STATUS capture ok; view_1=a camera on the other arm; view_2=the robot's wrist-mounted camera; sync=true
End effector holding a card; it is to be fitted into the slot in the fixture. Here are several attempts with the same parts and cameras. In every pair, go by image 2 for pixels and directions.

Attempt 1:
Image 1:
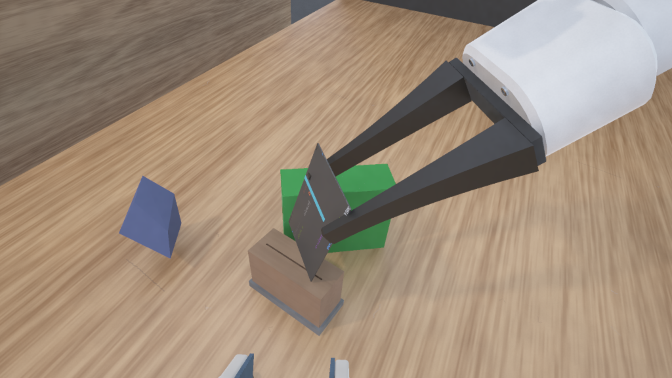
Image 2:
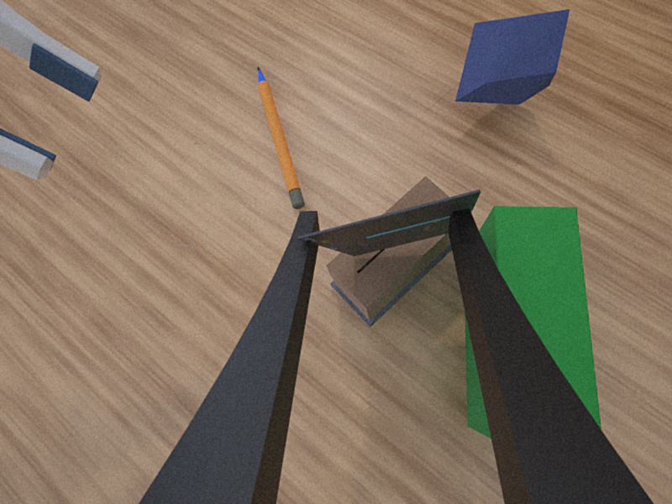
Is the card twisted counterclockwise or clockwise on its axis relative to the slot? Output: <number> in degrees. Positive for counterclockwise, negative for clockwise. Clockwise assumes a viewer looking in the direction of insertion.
-32

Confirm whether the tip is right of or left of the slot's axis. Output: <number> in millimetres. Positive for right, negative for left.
5.4

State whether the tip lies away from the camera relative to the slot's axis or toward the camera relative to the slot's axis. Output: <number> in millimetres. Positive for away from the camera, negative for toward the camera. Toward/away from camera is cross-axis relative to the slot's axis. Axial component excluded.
-4.7

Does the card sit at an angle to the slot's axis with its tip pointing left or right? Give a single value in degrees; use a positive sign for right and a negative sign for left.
6

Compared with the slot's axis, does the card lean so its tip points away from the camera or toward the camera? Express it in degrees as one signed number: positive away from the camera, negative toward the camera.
14

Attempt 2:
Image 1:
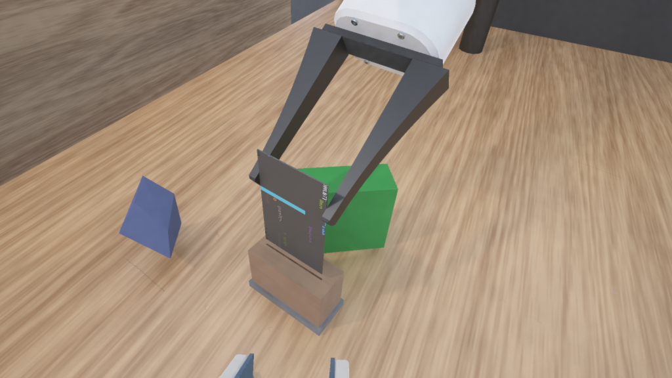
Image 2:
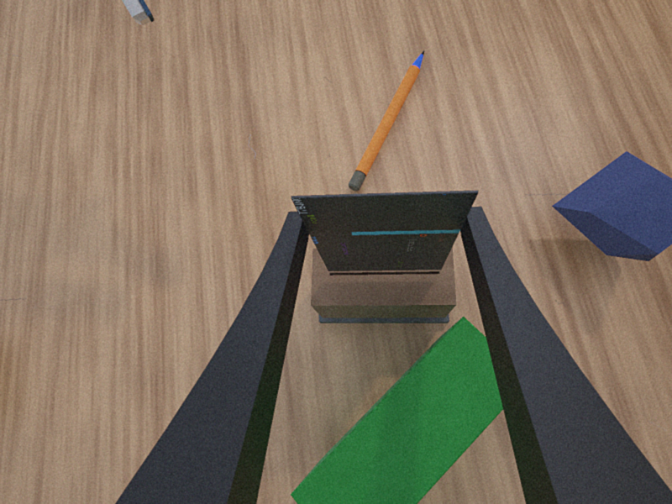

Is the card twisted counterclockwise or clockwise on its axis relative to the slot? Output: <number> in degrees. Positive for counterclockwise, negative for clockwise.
0

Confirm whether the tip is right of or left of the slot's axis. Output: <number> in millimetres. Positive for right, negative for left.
0.0

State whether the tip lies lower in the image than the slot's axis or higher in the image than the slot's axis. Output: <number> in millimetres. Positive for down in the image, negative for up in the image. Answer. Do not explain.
0.0

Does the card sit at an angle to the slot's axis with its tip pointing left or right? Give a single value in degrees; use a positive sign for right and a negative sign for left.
0

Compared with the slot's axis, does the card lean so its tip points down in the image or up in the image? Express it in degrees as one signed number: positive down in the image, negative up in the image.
0

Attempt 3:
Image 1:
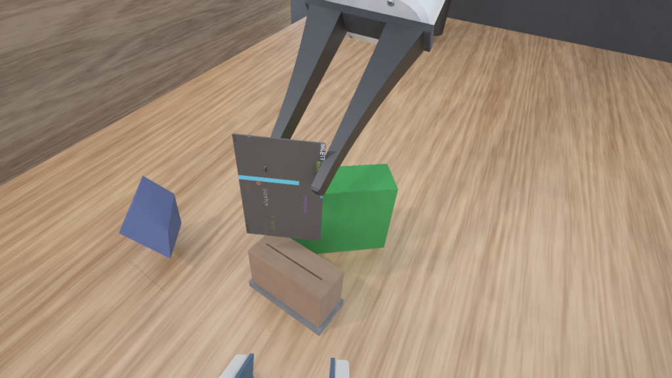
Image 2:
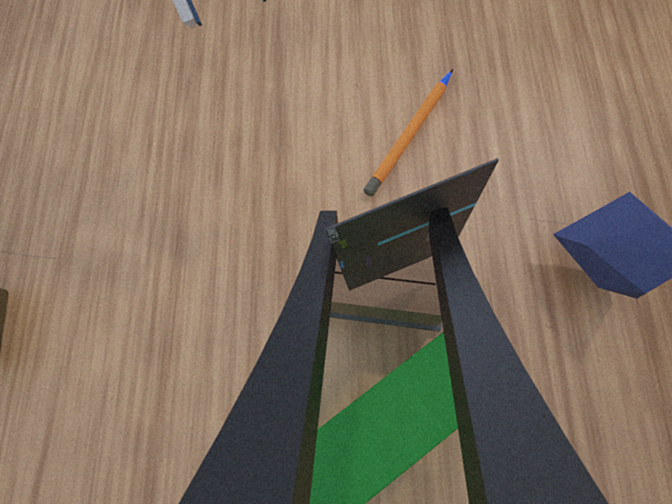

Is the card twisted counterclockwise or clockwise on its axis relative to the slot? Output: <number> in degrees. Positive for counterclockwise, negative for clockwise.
30

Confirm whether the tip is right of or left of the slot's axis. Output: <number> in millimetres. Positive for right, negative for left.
8.3

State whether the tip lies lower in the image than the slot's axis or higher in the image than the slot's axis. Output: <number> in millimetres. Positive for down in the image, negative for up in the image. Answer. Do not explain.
0.9

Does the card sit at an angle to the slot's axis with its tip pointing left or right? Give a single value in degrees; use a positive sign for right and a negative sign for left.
0

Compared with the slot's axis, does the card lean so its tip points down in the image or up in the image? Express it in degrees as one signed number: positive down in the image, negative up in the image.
0
